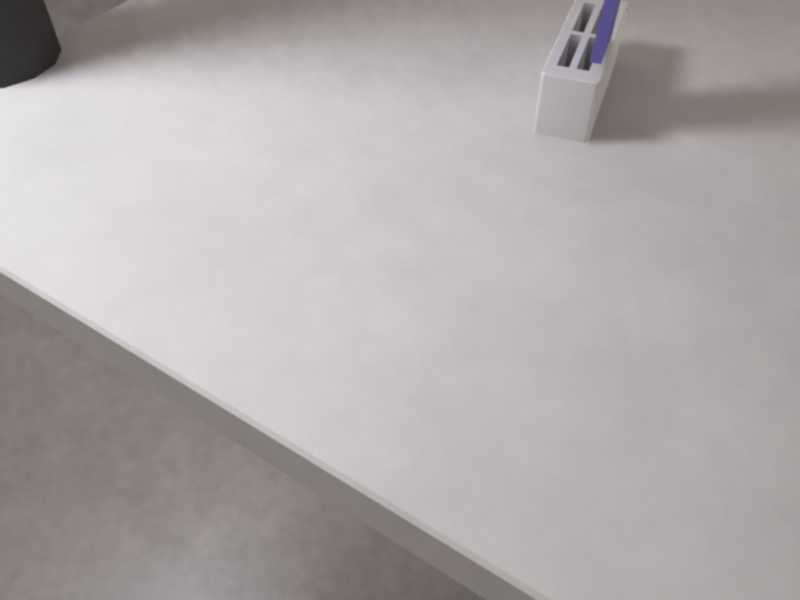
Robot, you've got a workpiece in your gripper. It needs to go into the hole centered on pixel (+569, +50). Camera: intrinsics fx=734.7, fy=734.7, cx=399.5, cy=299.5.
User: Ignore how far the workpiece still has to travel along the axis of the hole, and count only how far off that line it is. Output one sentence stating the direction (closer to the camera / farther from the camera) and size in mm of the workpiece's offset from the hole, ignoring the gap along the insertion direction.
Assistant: The workpiece is 4.6 mm closer to the camera.
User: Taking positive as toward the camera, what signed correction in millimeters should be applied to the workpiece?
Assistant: -4.6 mm
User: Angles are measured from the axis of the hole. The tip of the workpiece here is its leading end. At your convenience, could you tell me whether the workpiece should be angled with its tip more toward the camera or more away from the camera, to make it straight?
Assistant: Away
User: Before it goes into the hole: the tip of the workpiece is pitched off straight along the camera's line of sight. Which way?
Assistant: Toward the lens
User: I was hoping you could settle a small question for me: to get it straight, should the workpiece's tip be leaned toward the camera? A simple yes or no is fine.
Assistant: No
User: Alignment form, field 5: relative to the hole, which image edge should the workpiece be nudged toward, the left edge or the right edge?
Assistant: Left edge
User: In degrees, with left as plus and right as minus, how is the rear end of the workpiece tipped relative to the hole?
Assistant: -2°
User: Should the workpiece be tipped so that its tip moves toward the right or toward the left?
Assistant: Its tip should move toward the right.
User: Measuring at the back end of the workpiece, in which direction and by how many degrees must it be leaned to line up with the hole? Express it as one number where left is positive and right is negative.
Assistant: +2°
